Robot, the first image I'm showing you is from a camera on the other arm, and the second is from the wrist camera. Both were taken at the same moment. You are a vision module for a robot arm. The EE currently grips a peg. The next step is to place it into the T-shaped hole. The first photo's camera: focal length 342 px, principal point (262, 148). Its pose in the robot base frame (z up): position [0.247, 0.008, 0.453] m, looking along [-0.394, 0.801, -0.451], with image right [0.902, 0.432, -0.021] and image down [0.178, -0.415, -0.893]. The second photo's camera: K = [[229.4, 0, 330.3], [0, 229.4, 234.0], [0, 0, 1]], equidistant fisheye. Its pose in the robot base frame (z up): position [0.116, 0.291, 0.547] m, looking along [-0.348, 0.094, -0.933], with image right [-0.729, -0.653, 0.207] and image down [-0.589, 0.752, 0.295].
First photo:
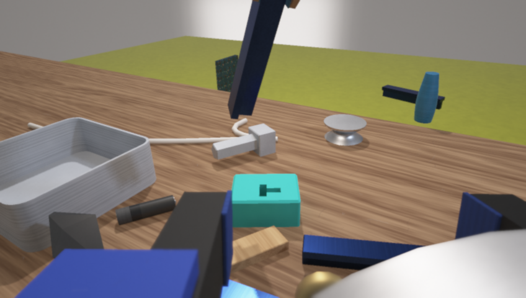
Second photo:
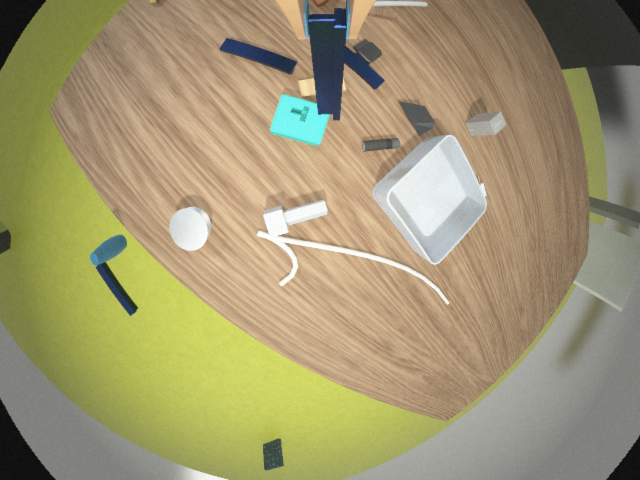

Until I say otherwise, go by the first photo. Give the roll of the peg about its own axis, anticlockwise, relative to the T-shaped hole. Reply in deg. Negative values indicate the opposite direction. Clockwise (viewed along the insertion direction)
15

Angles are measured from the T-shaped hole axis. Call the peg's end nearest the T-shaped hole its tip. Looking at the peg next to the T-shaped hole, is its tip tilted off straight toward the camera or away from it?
Its tip is tilted off away from the camera.

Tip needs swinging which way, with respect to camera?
Toward the camera.

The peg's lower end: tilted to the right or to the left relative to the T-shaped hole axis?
left

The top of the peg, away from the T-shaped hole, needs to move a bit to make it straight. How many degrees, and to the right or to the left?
16° to the left

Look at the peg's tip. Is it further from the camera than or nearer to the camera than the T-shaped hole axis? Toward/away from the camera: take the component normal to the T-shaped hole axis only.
further

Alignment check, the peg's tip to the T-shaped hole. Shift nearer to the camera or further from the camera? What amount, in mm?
nearer, 9.6 mm
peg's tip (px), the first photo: (239, 113)
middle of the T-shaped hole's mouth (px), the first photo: (270, 190)
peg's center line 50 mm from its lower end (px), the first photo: (255, 57)
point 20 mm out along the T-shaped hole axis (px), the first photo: (269, 170)
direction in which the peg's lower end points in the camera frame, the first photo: [-0.26, 0.73, 0.64]
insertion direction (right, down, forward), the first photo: [0.02, 0.89, 0.45]
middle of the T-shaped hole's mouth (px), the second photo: (299, 112)
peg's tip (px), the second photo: (328, 111)
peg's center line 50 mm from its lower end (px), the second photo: (328, 74)
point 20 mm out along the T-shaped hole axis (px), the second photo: (300, 108)
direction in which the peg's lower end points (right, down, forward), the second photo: [0.00, 0.01, 1.00]
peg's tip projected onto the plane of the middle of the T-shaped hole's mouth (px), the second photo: (316, 125)
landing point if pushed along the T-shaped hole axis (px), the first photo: (243, 185)

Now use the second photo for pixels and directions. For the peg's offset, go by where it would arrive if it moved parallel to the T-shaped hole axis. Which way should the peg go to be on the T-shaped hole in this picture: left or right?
left

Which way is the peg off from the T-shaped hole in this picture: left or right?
right
